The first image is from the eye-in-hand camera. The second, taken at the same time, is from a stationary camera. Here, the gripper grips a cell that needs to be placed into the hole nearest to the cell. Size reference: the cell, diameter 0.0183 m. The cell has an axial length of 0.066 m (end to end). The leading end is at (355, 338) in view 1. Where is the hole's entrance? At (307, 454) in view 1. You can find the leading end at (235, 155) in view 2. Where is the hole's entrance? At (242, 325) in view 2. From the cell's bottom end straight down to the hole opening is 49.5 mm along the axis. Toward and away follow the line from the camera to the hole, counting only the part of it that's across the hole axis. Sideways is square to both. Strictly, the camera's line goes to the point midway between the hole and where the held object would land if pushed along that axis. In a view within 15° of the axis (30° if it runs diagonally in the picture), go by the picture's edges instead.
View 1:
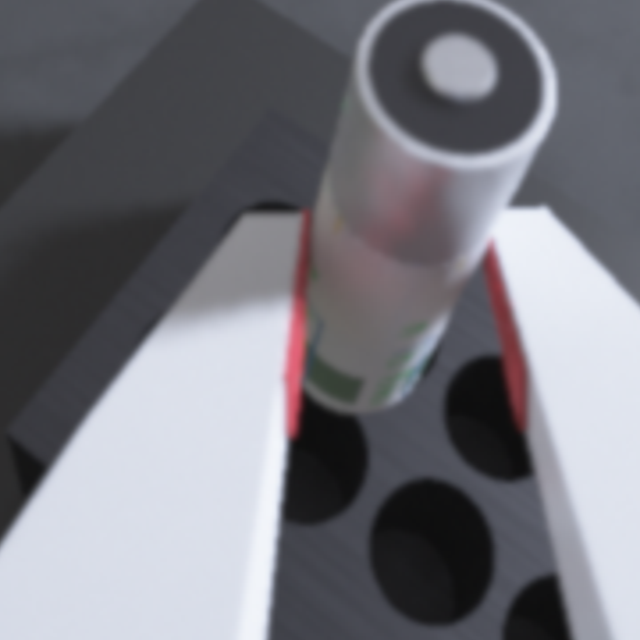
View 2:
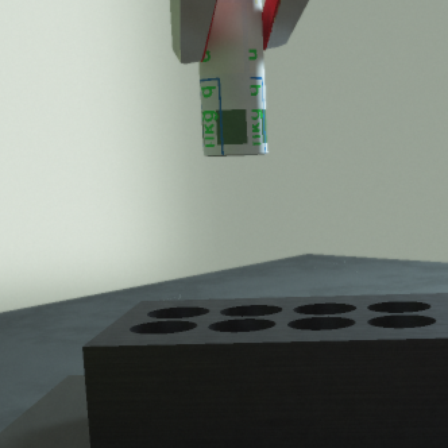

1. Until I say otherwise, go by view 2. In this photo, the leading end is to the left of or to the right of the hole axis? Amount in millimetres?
Right, 1 mm
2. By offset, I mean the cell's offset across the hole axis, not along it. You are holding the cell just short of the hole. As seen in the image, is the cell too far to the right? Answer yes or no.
Yes
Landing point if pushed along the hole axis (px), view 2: (244, 324)
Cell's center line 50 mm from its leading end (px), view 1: (426, 152)
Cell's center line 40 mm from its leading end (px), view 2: (228, 10)
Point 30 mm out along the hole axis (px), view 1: (330, 391)
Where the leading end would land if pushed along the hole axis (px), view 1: (312, 452)
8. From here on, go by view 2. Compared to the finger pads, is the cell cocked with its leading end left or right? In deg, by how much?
Left, 9°
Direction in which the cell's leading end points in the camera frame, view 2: [0.04, 0.98, 0.18]
